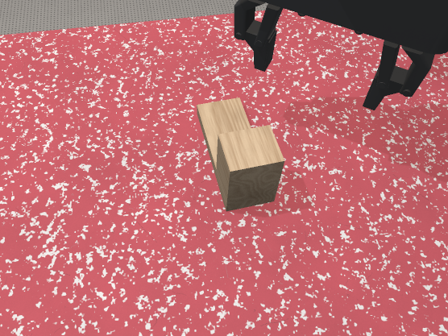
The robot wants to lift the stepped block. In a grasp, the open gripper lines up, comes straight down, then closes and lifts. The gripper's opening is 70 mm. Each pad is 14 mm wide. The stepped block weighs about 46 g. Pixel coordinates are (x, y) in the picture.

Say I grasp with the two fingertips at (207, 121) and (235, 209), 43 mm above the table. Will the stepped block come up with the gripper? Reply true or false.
true
